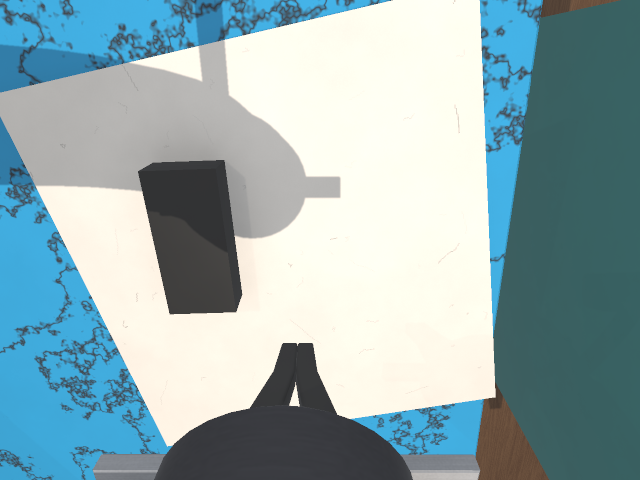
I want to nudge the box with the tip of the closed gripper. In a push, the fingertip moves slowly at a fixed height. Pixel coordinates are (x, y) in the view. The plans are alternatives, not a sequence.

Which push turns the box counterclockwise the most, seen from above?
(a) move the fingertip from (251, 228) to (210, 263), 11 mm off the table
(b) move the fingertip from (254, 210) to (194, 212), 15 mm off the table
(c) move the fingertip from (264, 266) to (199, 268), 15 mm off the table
(b)

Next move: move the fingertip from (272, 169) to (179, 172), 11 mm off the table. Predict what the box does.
It slides, and turns counterclockwise by about 30° (seen from above).

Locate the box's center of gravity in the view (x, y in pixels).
(196, 239)

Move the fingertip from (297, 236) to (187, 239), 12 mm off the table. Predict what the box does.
It slides along with almost no turn.

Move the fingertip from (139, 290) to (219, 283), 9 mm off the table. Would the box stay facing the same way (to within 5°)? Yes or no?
No

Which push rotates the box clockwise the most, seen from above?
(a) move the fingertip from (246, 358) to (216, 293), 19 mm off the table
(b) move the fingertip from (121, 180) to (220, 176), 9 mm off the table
(b)
